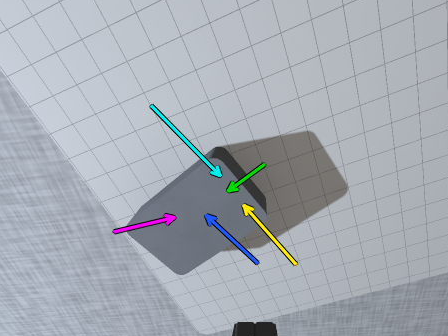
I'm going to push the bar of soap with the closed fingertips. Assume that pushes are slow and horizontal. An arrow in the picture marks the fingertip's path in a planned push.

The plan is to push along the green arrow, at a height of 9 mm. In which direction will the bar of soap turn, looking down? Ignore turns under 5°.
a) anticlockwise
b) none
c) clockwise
b
